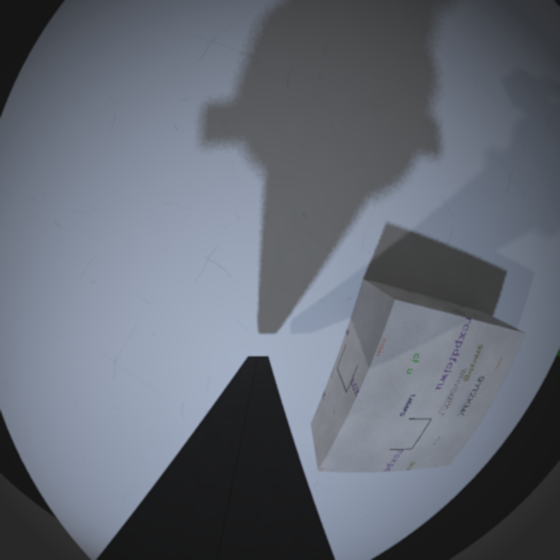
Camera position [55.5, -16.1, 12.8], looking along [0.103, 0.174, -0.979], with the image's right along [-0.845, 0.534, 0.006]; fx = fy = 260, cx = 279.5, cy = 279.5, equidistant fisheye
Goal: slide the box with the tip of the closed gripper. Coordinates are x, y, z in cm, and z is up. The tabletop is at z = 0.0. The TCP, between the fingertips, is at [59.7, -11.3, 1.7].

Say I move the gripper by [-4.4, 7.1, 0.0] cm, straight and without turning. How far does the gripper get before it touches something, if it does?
About 3.6 cm
